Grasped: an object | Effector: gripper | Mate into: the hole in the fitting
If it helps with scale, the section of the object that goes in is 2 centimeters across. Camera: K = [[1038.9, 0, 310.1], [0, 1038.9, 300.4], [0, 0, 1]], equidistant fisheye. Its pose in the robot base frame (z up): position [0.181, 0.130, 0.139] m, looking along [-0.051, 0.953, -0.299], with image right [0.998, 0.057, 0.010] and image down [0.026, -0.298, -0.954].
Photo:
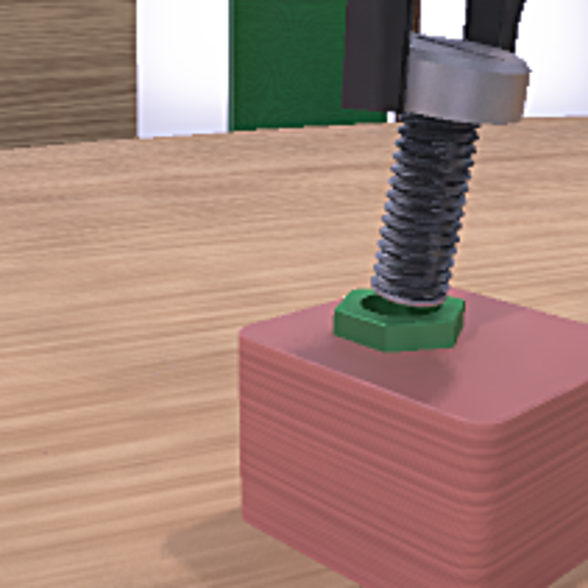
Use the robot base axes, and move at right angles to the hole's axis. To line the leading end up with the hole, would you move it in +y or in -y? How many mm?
Hard to tell from this view: probably between 1.0 mm -y and 9.0 mm +y. A closer look or another angle would help.

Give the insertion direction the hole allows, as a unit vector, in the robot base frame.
[0.00, 0.00, -1.00]

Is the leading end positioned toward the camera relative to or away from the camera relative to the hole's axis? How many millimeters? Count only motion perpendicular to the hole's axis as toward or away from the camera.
Hard to tell from this view: probably between 10.0 mm toward and 0.0 mm. A closer look or another angle would help.

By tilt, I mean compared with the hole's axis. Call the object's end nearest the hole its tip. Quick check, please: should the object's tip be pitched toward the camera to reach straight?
Yes

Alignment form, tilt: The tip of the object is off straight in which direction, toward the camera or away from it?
The tip is off straight by 4° away from the camera.

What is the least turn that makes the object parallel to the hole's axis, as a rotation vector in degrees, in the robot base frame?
[-5, -8, 0]

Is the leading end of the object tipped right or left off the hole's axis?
Left

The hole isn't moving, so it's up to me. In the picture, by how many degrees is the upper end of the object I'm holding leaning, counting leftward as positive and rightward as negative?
-8°

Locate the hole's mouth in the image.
[400, 303]

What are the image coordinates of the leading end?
[408, 292]

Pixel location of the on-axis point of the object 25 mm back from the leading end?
[426, 197]

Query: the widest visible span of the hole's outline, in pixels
82 px

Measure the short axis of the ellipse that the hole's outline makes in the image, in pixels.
24 px

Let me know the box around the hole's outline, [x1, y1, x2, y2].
[360, 292, 441, 316]

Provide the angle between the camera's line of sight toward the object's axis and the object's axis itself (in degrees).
69°

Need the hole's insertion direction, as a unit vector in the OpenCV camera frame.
[-0.01, 0.95, 0.30]

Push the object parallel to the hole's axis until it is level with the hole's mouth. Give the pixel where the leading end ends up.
[408, 308]

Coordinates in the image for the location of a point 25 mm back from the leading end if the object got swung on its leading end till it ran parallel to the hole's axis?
[412, 194]

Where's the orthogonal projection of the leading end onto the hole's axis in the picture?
[401, 288]
